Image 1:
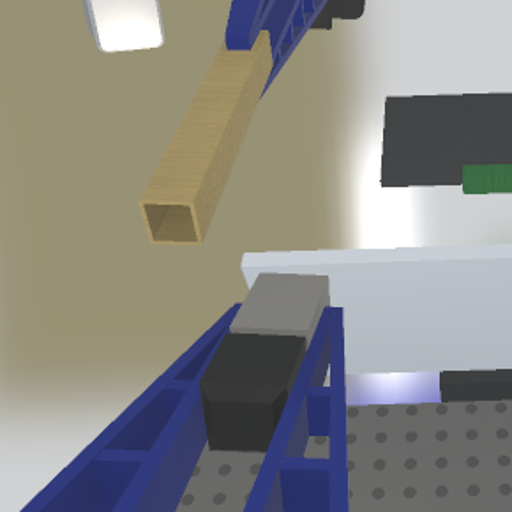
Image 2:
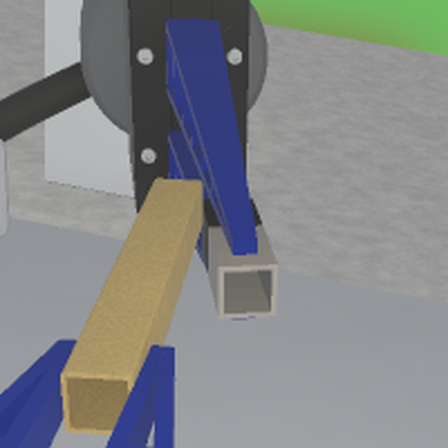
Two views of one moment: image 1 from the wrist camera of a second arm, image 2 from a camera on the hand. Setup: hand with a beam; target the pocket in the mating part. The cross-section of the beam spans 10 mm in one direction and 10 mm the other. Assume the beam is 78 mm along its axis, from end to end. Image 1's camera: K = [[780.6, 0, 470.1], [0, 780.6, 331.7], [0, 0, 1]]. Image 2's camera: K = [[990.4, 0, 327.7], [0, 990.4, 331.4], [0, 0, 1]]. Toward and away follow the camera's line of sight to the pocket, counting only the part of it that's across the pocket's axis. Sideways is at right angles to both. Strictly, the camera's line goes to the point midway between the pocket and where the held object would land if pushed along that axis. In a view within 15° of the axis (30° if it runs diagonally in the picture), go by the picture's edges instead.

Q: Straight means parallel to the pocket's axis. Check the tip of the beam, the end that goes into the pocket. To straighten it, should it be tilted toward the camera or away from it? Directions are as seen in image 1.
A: Toward the camera
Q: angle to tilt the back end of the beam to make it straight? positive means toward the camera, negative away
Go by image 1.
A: -10°
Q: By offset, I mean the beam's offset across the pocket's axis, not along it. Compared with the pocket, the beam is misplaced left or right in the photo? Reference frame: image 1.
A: Left
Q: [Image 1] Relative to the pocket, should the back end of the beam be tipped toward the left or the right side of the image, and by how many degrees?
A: Toward the right side, 9 degrees
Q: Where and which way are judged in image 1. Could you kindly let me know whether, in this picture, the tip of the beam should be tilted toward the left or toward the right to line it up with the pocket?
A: The tip should be tilted toward the left.
